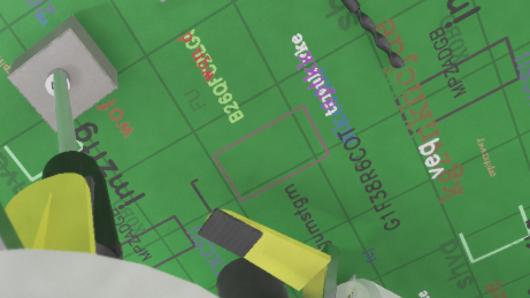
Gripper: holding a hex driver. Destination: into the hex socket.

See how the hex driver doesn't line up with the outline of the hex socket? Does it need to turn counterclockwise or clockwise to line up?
counterclockwise
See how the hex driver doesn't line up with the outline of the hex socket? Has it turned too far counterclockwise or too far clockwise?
clockwise
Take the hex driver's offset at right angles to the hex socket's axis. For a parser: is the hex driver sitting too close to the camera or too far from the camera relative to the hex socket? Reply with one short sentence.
It is too close to the camera.
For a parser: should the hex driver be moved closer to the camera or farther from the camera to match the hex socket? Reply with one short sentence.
It should be moved farther from the camera.
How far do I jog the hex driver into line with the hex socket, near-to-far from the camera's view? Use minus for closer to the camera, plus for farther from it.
+12 mm
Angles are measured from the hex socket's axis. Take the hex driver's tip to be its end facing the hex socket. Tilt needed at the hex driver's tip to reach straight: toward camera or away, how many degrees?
Toward, 1.5°
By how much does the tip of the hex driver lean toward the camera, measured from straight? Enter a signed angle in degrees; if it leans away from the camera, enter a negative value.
-1.5°
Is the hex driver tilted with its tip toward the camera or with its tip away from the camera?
It's tilted 1.5° with its tip away from the camera.
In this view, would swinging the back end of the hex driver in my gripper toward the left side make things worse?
No
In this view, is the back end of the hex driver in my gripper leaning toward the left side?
No
